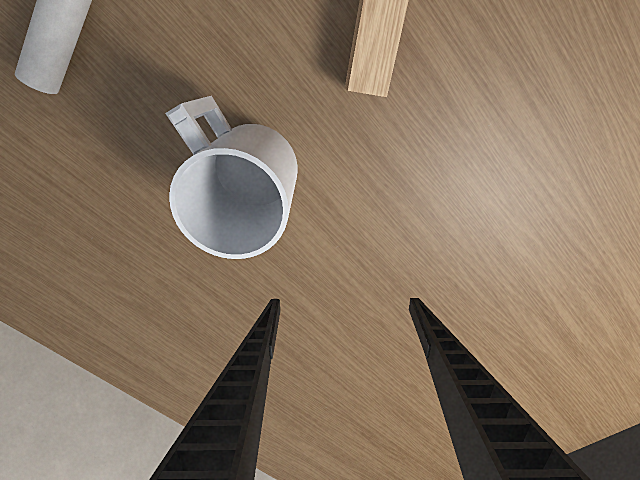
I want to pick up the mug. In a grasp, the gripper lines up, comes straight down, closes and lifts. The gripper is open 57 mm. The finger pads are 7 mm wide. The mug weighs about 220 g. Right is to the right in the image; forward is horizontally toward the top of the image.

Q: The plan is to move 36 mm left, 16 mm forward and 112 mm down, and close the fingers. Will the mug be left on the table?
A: No

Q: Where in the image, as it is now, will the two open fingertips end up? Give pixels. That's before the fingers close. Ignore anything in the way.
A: [245, 188] and [324, 188]

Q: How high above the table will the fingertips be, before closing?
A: 63 mm
